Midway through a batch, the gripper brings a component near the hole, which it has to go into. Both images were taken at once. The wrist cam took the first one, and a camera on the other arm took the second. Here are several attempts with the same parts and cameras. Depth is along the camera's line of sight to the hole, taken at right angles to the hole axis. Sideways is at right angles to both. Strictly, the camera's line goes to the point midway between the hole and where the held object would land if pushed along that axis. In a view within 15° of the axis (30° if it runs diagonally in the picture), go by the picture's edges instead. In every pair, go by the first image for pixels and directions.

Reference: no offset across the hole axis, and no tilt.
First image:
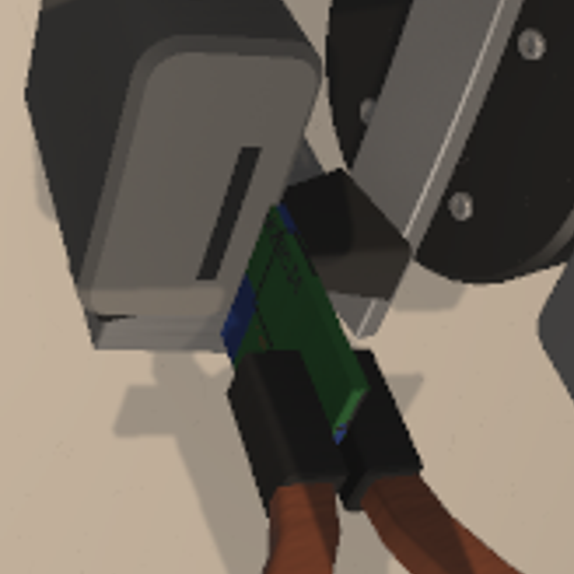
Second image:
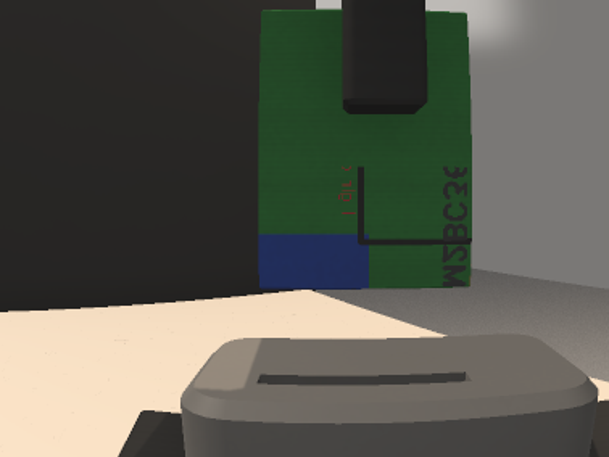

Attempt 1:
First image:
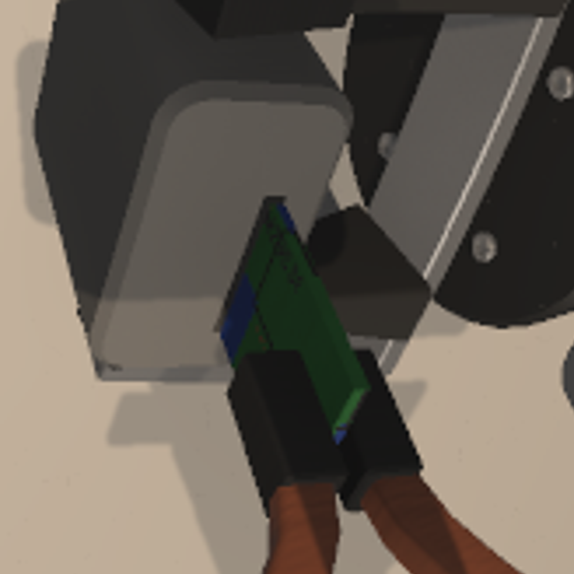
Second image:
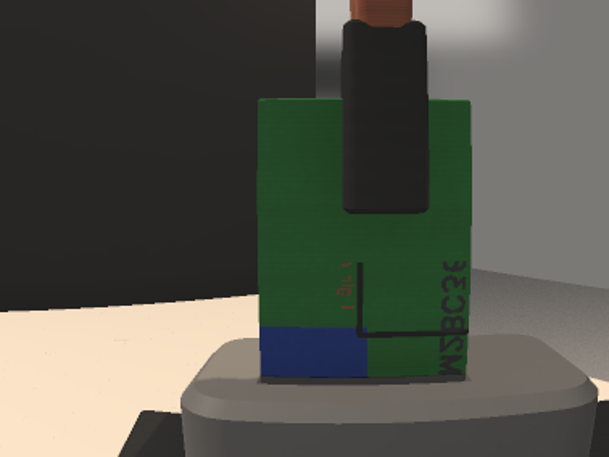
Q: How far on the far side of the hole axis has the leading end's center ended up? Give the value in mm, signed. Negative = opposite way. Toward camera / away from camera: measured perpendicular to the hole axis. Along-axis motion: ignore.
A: +0.2
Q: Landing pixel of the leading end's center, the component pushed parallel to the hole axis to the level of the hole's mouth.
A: (249, 267)

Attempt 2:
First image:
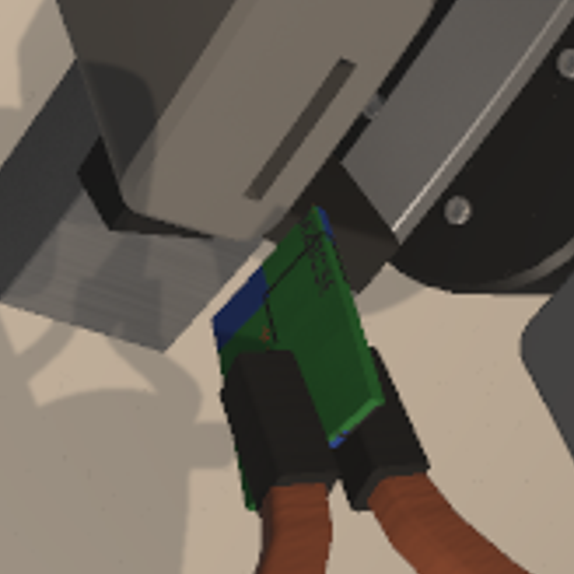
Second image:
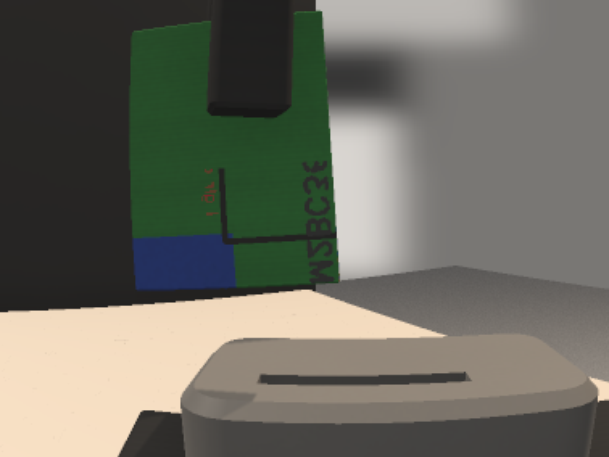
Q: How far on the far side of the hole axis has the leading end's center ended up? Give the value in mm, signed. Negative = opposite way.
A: +8.8
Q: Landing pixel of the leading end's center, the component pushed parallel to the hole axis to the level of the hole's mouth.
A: (242, 211)

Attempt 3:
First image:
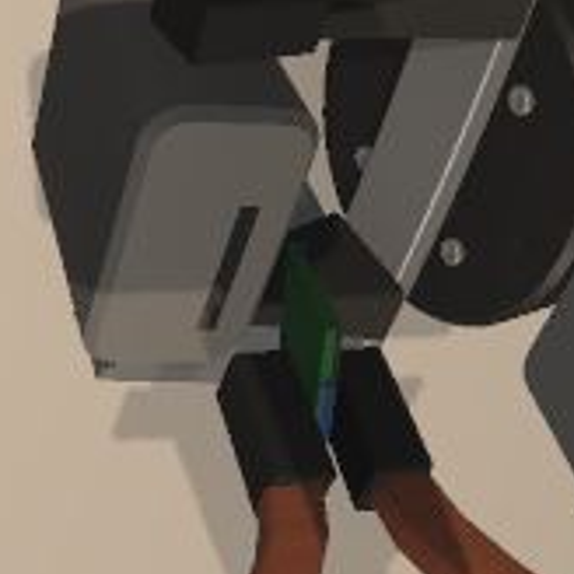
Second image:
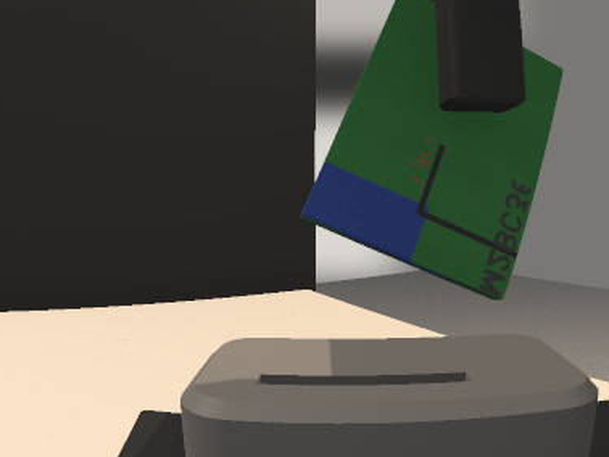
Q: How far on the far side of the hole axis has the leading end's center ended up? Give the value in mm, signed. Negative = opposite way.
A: -1.2
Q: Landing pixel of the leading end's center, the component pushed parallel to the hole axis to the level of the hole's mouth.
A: (257, 252)

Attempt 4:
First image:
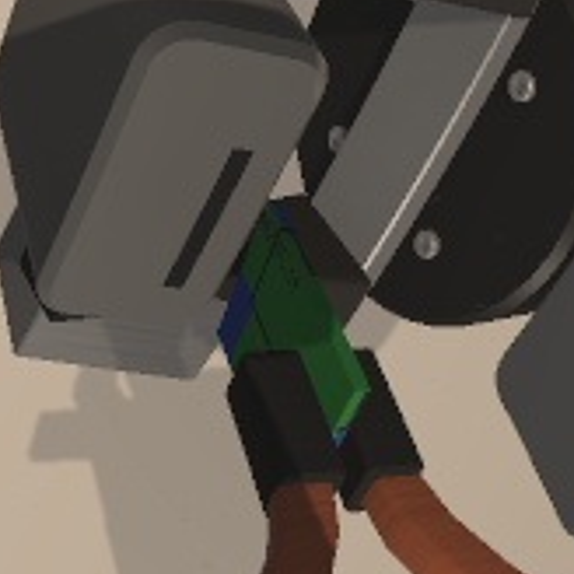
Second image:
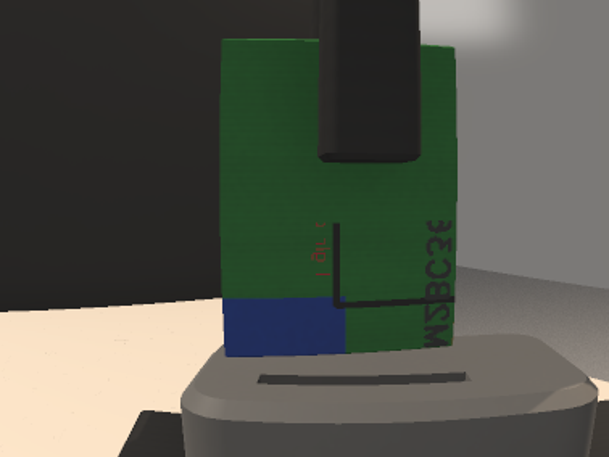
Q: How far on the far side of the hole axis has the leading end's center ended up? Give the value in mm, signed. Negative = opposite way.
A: +6.0
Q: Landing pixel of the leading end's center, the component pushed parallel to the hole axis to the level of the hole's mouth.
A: (235, 242)
